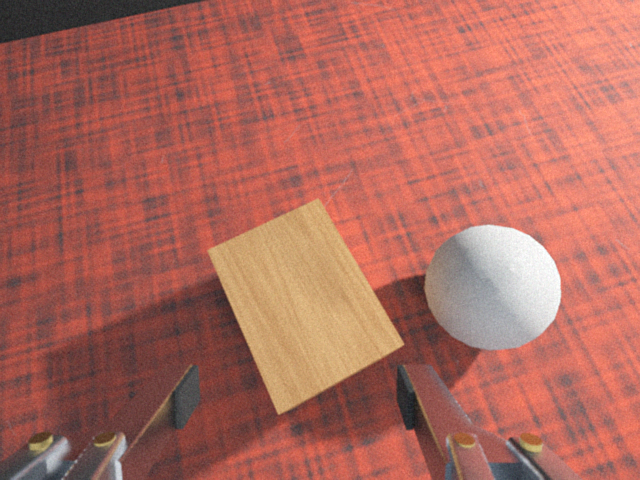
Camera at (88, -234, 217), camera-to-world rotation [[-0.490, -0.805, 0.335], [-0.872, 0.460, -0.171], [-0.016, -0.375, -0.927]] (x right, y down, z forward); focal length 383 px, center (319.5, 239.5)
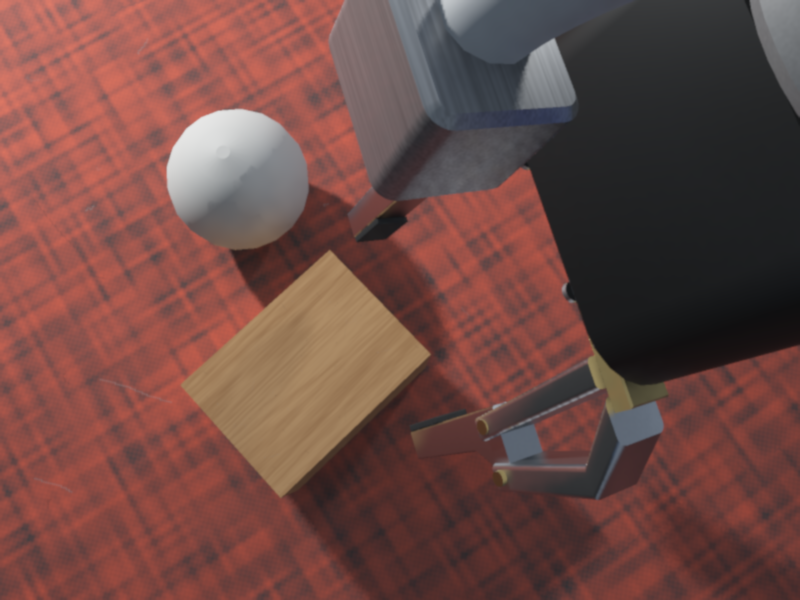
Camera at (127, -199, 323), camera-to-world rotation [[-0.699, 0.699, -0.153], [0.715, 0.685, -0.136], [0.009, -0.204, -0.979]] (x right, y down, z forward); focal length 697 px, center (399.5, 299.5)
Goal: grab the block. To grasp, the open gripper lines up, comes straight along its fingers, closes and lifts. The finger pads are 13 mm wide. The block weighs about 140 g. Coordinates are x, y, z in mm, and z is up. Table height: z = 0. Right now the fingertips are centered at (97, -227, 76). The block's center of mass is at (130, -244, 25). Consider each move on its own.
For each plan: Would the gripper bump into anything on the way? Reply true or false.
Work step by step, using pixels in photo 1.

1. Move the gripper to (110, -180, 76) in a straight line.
Path of the gripper's tip: (297, 382) to (156, 419)
Height above the table: 76 mm to 76 mm
Nothing is in the way.
Answer: false

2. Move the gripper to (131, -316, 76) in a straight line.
Path of the gripper's tip: (297, 382) to (447, 192)
Height above the table: 76 mm to 76 mm
Nothing is in the way.
Answer: false

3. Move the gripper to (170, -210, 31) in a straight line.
Path of the gripper's tip: (297, 382) to (206, 268)
Height above the table: 76 mm to 31 mm
After 46 mm, a finger hits the block at (326, 325).
Answer: true

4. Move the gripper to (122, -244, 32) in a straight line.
Path of the gripper's tip: (297, 382) to (310, 317)
Height above the table: 76 mm to 32 mm
After 30 mm, a finger hits the block at (388, 353).
Answer: true

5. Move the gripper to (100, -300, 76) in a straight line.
Path of the gripper's tip: (297, 382) to (462, 273)
Height above the table: 76 mm to 76 mm
Nothing is in the way.
Answer: false
